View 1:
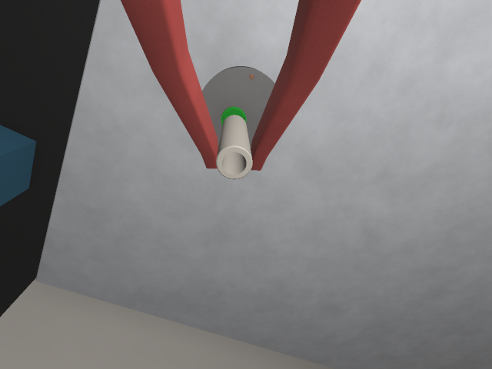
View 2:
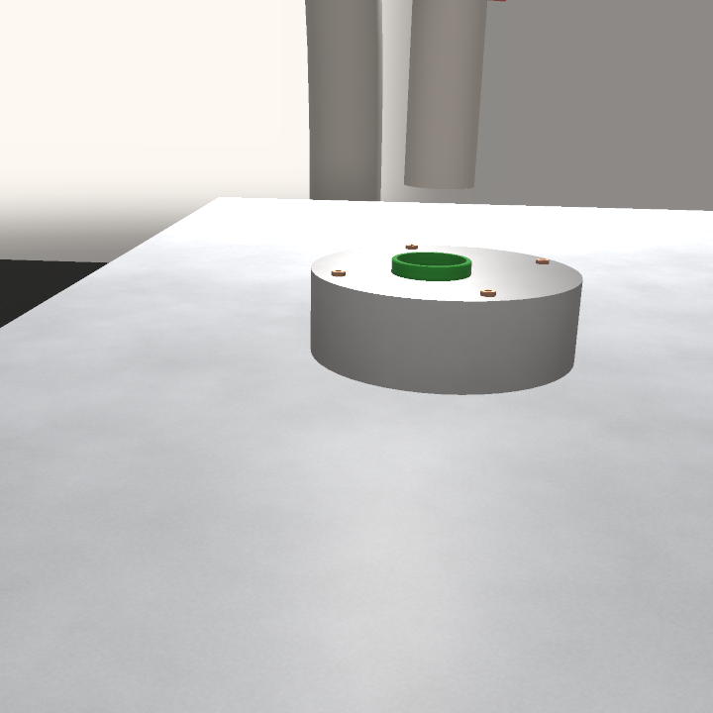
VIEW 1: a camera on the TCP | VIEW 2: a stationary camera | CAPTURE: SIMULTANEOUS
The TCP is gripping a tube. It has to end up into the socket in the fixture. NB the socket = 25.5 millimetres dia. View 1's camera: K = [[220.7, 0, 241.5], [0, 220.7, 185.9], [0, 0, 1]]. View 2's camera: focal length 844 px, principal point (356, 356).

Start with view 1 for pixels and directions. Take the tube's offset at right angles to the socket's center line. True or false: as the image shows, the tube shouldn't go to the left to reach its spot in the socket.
False
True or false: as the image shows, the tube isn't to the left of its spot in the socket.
True
